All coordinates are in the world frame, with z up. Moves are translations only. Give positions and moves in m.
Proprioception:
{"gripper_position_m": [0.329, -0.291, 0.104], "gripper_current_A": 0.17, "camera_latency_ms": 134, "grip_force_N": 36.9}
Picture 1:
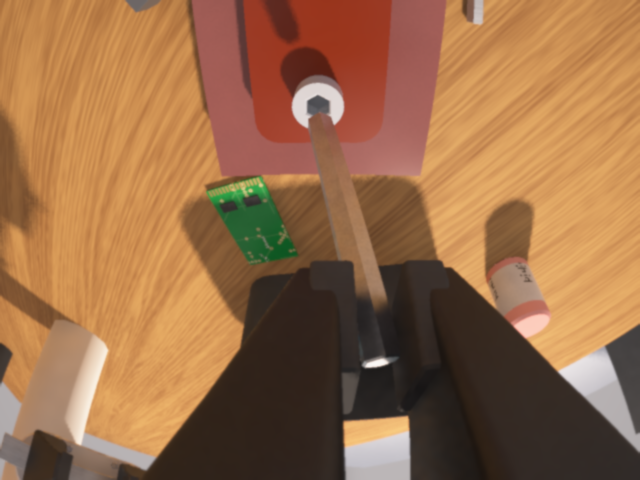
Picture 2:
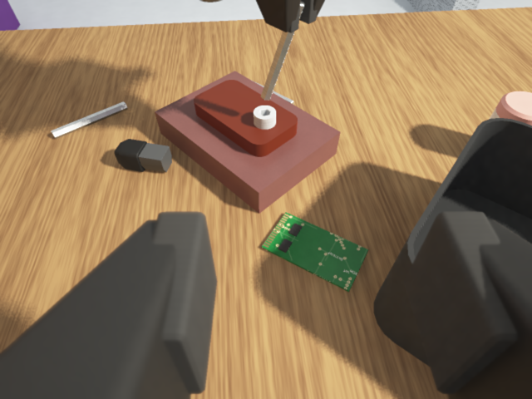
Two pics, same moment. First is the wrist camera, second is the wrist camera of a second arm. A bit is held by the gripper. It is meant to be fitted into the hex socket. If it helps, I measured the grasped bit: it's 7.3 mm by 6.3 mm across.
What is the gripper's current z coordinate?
0.104
